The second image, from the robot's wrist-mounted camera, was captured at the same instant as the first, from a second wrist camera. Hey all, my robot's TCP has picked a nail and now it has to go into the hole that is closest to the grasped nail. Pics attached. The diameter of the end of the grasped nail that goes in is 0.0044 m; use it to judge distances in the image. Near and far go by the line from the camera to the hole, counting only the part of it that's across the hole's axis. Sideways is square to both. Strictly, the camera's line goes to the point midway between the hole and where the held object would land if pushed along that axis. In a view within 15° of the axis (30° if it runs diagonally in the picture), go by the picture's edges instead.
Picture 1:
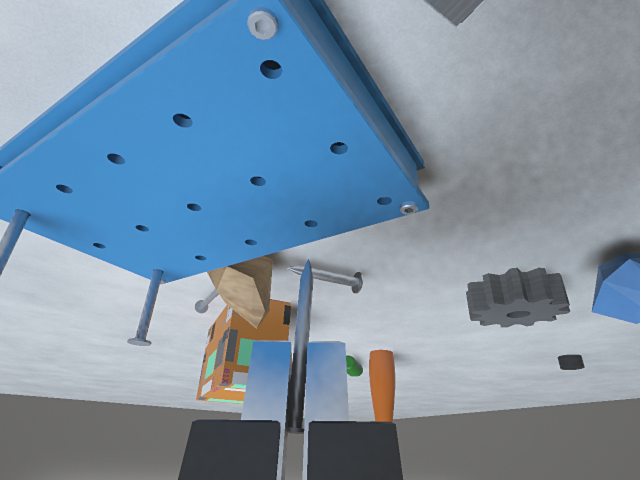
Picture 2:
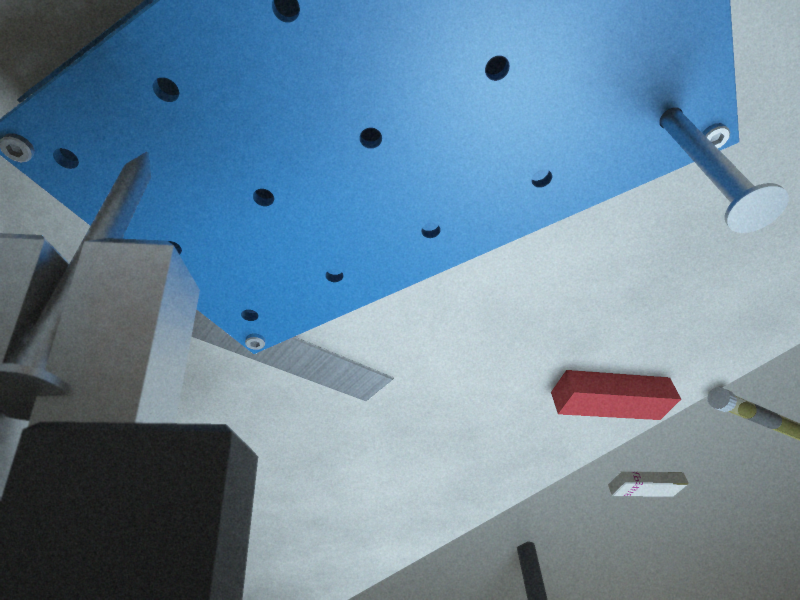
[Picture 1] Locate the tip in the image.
(308, 259)
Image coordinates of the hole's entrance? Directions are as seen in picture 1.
(311, 223)
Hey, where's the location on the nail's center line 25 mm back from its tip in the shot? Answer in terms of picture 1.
(302, 332)
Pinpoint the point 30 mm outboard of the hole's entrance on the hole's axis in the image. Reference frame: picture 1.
(306, 301)
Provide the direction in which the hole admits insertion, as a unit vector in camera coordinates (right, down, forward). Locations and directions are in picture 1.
[0.03, -0.87, 0.49]
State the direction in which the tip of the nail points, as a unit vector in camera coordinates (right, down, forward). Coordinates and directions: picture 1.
[0.06, -0.87, 0.49]
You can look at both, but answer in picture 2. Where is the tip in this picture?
(147, 153)
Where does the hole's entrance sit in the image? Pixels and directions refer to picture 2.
(166, 89)
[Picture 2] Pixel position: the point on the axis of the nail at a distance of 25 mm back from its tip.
(102, 240)
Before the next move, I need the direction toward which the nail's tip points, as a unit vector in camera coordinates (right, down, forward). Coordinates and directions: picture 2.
[-0.08, -0.71, 0.70]
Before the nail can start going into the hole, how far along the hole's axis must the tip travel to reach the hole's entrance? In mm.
16.9 mm
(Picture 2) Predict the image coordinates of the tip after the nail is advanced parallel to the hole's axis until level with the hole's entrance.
(171, 111)
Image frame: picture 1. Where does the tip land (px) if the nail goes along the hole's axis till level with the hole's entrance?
(311, 217)
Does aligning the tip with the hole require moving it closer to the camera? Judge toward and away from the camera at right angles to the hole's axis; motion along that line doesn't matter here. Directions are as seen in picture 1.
No
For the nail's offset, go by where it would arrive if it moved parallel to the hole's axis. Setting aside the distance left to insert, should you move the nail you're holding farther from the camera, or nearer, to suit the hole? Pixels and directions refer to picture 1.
Farther
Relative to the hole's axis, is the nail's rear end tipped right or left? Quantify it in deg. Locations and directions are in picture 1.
1 degree left
